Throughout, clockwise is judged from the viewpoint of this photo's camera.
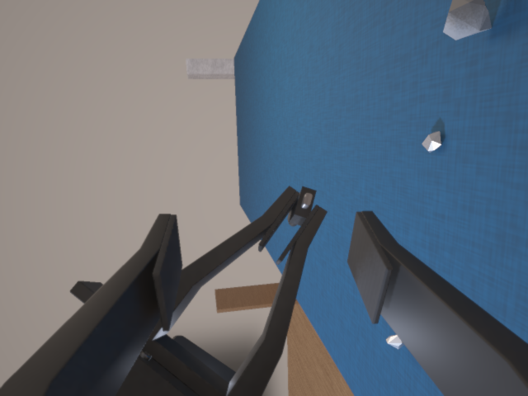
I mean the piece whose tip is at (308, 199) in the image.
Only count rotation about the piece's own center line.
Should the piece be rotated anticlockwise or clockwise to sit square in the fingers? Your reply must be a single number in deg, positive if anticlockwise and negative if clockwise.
-19
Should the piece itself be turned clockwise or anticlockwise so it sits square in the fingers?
clockwise
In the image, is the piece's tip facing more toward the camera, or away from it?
toward
